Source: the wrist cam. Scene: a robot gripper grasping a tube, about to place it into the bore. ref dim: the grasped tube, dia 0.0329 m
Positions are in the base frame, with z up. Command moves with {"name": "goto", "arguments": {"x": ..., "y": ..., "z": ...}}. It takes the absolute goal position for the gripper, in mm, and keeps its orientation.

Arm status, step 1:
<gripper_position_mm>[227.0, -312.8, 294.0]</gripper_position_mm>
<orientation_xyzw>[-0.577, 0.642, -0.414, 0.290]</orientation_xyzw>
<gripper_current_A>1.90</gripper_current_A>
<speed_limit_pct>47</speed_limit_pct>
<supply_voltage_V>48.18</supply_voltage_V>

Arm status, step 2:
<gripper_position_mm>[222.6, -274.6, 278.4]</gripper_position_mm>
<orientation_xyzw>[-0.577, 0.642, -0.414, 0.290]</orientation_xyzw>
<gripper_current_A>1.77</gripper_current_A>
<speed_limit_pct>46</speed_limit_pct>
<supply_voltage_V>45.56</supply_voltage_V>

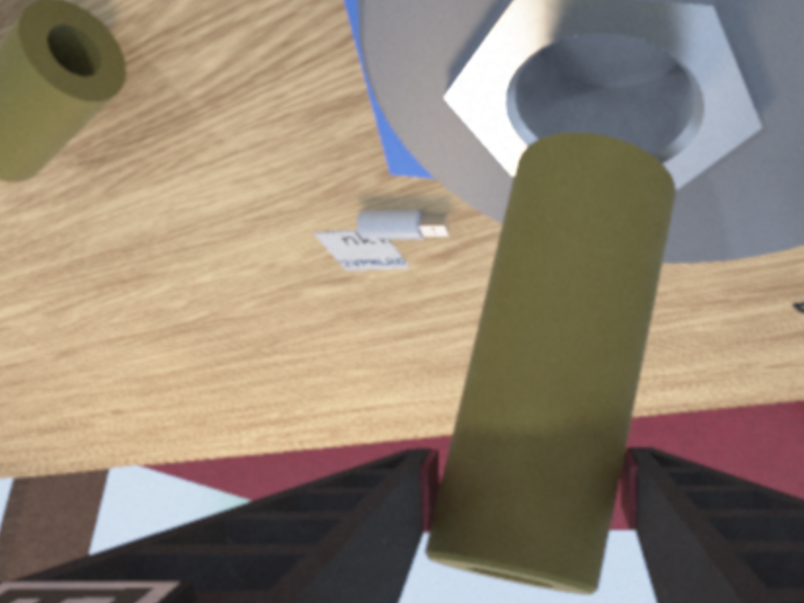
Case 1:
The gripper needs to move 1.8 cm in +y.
{"name": "goto", "arguments": {"x": 222.6, "y": -256.6, "z": 278.4}}
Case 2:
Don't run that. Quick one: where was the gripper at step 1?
[227.0, -312.8, 294.0]
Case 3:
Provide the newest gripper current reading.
1.77 A
